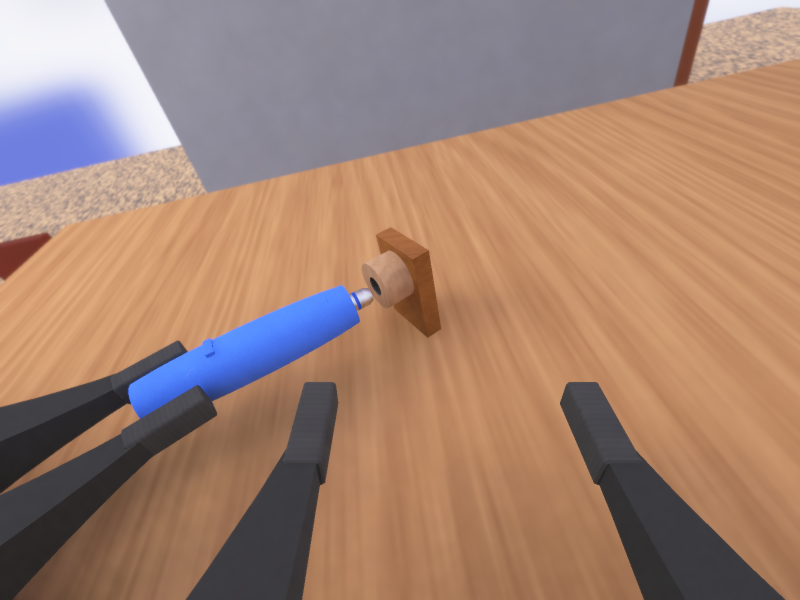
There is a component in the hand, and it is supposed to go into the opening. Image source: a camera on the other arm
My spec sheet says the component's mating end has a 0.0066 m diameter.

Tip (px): [370, 294]
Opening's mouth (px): [375, 286]
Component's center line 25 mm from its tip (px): [305, 325]
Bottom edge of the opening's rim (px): [380, 294]
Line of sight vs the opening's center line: 72 degrees
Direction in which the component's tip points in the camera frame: [0.87, -0.43, 0.25]
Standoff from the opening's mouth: 4.2 mm
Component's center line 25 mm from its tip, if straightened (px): [307, 329]
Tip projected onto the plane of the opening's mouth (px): [380, 288]
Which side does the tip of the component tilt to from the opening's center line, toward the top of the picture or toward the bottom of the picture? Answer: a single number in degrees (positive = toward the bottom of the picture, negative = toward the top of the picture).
4
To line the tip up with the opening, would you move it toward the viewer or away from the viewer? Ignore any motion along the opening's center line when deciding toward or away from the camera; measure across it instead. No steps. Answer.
Away
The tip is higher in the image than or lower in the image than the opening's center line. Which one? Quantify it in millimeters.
1.6 mm lower
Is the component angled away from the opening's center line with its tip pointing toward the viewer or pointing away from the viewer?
Toward
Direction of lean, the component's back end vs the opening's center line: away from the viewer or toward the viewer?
Away
